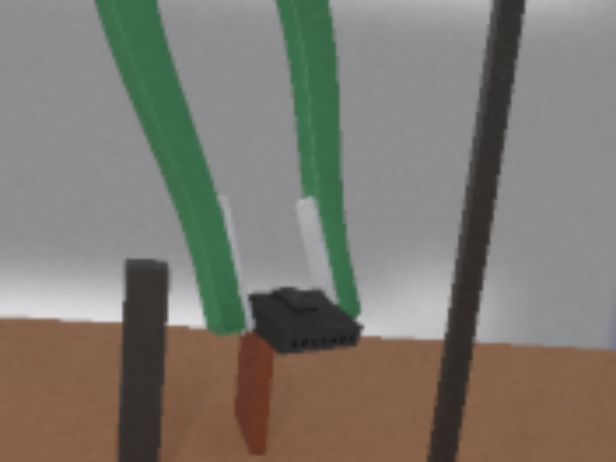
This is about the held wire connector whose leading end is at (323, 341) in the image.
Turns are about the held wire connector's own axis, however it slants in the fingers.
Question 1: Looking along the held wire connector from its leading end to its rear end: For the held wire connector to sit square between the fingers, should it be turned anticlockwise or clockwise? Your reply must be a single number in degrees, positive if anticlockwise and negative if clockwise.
0
